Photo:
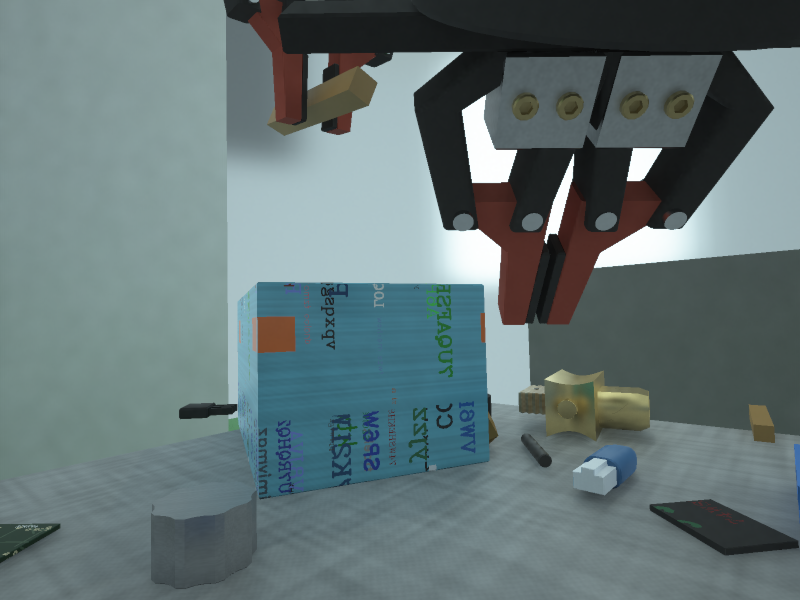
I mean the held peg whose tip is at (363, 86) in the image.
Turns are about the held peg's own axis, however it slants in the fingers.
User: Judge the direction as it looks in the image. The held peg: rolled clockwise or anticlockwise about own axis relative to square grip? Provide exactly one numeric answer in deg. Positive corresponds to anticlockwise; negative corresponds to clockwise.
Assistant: -22

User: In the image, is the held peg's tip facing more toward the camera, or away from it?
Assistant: toward

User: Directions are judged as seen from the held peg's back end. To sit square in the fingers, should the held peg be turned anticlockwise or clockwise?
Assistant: clockwise

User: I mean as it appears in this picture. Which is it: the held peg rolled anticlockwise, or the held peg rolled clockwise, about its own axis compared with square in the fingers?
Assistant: clockwise

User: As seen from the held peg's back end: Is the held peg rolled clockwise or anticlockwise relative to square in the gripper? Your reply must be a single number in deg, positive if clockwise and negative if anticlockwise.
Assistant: -22
